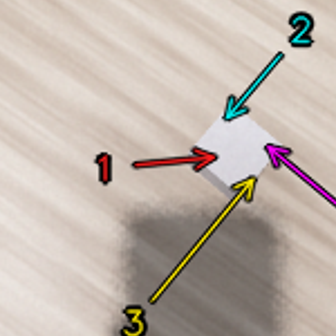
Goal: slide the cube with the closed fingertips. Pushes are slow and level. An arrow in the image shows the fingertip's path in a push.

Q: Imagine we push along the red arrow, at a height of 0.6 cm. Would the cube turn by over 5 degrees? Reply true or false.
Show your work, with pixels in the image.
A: The push goes from (135, 165) to (213, 157).
In the image, it goes mostly right.
The center of mass is at (232, 154).
The push's line passes through the center of mass.
Pushing right, through the center of mass, slides it with almost no turn.
Answer: false
